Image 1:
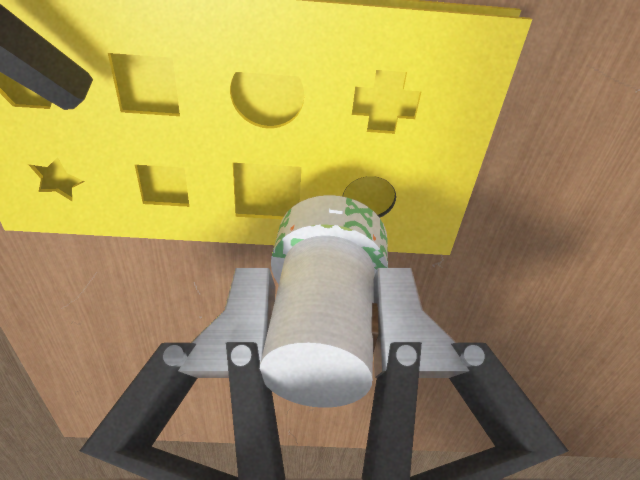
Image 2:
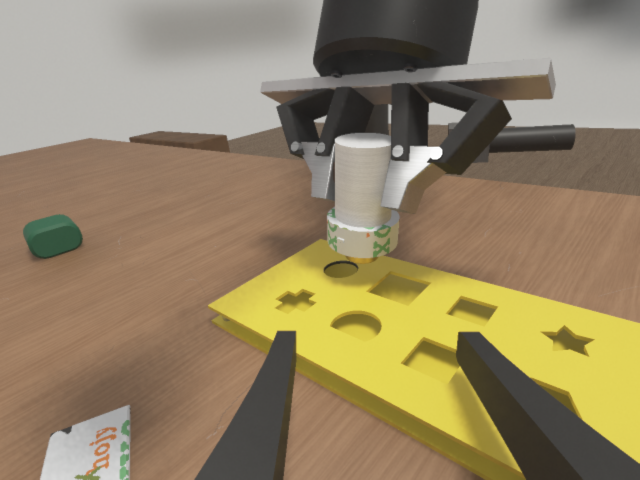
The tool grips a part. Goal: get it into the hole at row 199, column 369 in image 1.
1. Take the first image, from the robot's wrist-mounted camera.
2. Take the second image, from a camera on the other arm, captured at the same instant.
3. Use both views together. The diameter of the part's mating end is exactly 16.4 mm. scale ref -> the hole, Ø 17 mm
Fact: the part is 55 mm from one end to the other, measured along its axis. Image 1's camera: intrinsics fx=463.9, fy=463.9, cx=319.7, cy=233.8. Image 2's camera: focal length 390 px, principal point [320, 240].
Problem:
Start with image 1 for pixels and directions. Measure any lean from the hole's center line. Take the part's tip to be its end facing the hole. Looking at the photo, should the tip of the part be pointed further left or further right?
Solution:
It should be pointed further left.

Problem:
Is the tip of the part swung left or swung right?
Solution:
It's swung right.

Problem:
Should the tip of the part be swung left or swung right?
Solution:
It should be swung left.

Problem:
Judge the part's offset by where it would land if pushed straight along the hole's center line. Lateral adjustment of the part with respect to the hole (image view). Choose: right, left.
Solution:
Right

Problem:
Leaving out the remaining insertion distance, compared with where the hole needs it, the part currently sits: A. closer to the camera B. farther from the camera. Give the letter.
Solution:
B

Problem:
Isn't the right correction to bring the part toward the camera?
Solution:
Yes
